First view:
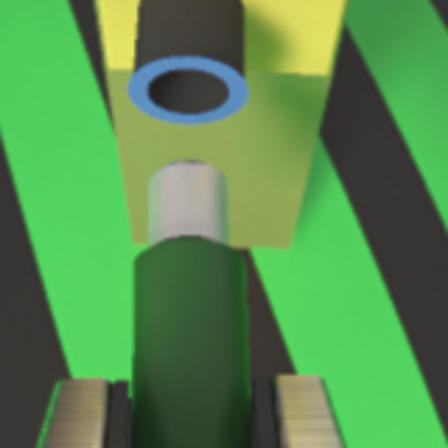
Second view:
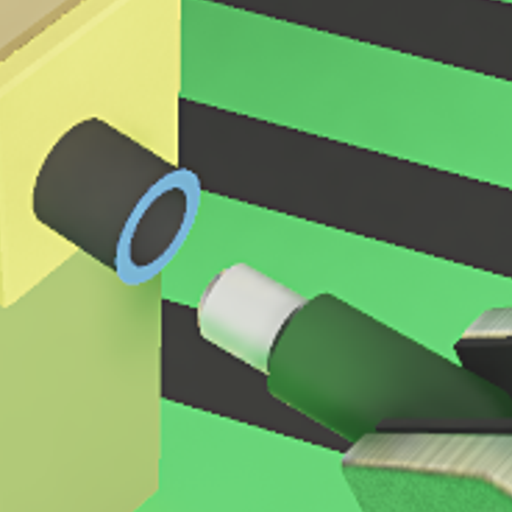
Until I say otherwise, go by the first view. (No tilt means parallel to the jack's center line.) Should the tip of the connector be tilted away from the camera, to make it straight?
No
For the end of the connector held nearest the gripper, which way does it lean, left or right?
right
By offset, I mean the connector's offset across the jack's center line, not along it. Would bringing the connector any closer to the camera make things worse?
No
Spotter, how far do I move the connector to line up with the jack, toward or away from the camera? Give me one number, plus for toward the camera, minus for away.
+6.0 mm
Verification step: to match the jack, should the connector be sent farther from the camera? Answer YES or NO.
NO
